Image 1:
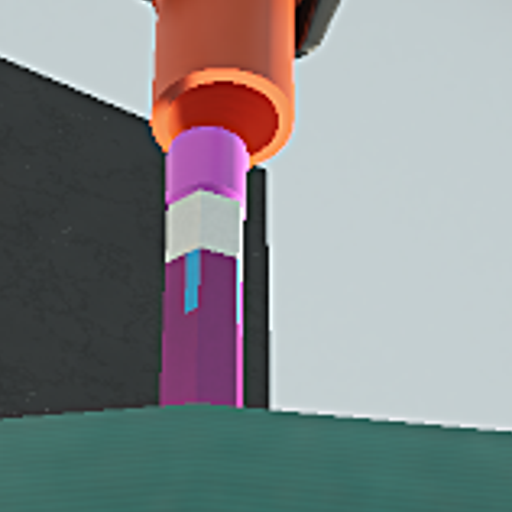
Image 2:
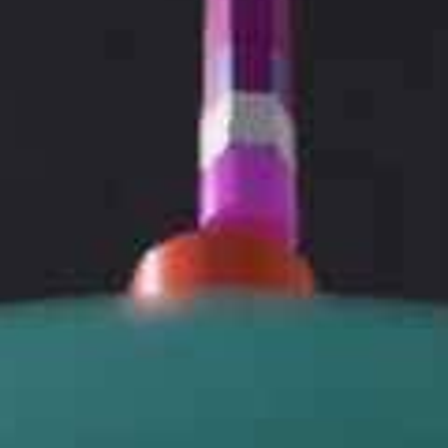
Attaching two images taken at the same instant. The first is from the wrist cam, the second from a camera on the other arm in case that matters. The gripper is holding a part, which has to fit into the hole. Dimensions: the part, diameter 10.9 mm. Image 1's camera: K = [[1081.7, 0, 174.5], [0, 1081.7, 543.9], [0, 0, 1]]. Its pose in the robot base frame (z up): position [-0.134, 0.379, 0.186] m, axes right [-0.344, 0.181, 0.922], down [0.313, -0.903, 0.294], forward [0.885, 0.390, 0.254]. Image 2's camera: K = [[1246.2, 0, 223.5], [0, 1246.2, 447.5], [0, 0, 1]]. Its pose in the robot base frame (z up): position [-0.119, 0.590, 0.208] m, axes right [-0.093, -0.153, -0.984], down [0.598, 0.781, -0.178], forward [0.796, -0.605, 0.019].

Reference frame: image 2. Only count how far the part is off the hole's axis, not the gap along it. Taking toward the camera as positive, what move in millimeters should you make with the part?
-1 mm

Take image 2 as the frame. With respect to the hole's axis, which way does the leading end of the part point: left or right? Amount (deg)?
0°

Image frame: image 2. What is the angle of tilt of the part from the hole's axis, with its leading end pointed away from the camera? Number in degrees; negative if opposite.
2
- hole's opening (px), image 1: (222, 123)
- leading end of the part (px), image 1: (207, 149)
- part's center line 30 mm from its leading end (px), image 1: (203, 337)
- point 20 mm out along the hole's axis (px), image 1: (219, 242)
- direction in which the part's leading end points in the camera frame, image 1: [0.03, -0.93, 0.37]
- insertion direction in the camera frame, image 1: [0.04, -0.94, 0.35]
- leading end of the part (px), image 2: (249, 243)
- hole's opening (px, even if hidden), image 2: (223, 295)
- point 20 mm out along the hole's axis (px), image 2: (223, 175)
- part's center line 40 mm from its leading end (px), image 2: (247, 23)
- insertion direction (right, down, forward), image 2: [0.00, 0.80, -0.60]
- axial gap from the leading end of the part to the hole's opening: 7 mm
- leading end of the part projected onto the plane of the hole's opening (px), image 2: (249, 286)
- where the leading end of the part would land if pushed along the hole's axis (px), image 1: (208, 110)
